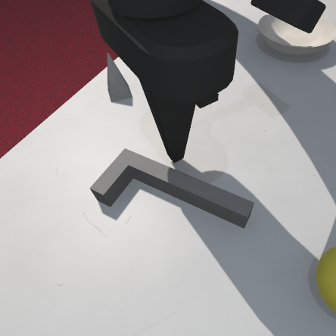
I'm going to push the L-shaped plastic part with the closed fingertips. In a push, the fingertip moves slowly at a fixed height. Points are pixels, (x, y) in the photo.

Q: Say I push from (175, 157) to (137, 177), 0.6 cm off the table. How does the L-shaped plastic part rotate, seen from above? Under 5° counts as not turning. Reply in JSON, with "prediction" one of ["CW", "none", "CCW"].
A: {"prediction": "CCW"}
